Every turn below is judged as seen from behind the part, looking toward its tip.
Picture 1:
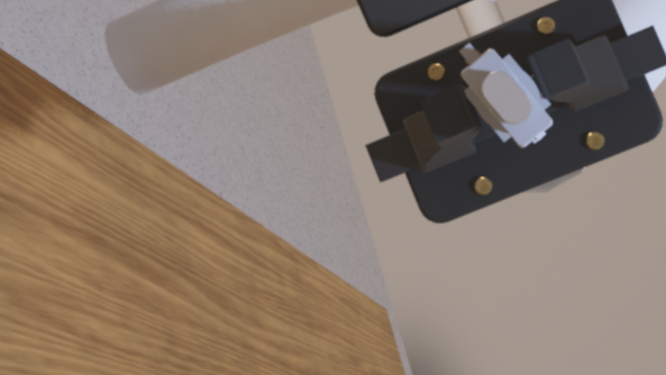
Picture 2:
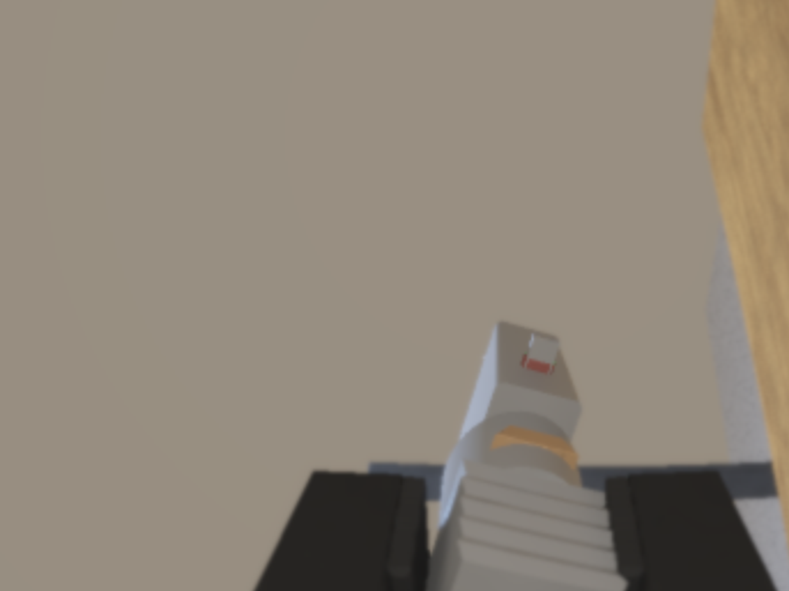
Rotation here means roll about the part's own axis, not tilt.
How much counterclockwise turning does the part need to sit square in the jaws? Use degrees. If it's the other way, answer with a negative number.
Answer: +17
